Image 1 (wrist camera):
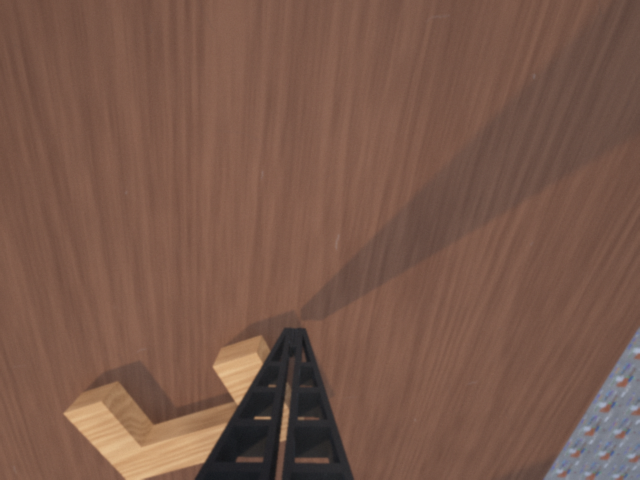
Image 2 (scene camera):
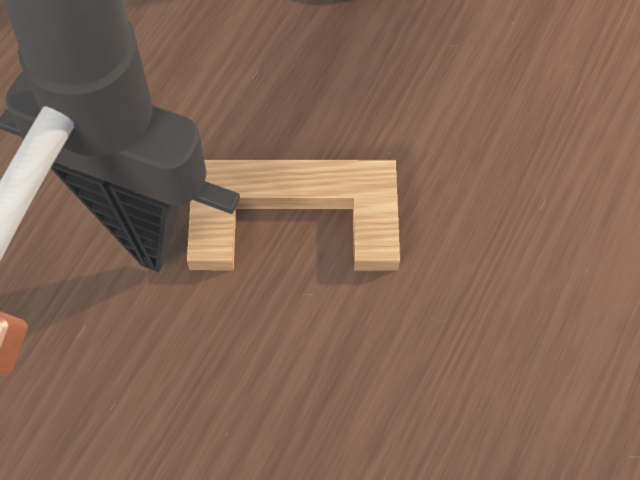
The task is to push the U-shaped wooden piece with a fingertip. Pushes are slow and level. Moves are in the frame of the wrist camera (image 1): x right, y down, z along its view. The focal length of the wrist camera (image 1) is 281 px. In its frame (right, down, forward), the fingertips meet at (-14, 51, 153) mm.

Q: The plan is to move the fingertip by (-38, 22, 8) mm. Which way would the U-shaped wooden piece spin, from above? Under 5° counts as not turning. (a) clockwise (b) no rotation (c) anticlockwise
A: c

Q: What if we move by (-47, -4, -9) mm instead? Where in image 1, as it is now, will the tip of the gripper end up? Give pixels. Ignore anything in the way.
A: (202, 331)

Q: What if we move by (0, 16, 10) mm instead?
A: (296, 355)

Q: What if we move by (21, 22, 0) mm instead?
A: (333, 373)

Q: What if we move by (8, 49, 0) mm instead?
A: (310, 423)
